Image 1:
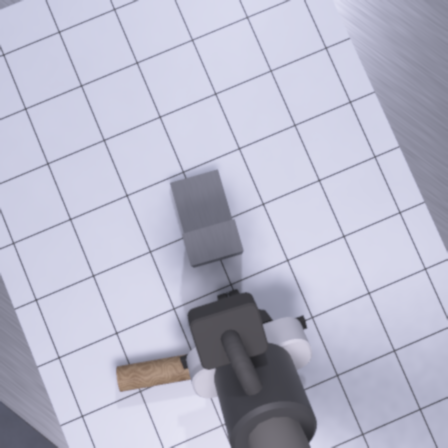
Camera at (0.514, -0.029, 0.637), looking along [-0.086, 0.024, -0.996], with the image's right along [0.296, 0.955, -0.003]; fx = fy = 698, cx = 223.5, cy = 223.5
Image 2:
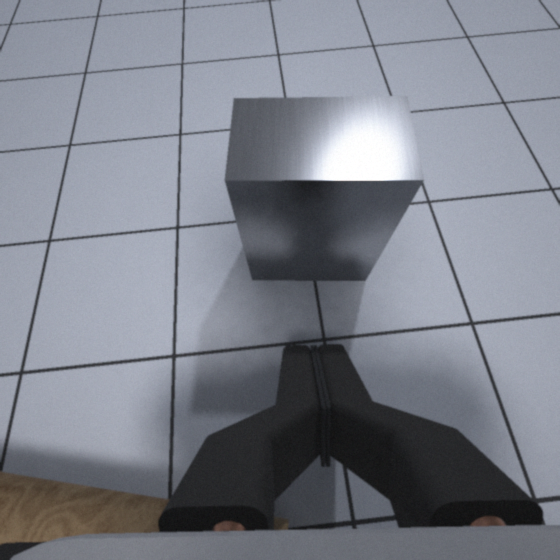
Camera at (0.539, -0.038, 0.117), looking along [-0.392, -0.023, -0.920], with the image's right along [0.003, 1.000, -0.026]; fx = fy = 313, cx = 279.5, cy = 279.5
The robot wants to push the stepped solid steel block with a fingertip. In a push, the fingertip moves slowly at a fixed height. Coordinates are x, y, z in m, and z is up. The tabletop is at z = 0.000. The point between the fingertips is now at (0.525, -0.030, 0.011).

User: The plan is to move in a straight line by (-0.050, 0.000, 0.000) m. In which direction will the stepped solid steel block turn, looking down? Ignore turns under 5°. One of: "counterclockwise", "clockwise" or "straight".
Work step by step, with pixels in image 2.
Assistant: The push goes from (313, 368) to (307, 235).
In image 2, it goes mostly up.
The center of mass is at (311, 195). Projected to the push's height, it's at (309, 216).
The push's line passes through the center of mass.
Pushing up, through the center of mass, slides it with almost no turn.
Answer: straight

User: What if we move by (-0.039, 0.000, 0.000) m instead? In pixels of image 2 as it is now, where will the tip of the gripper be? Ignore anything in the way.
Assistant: (309, 262)

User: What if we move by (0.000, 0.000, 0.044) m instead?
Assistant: (329, 339)

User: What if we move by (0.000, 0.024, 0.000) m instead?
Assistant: (388, 368)

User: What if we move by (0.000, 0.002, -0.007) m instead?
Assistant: (319, 371)

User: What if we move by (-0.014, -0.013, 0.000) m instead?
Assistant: (273, 326)
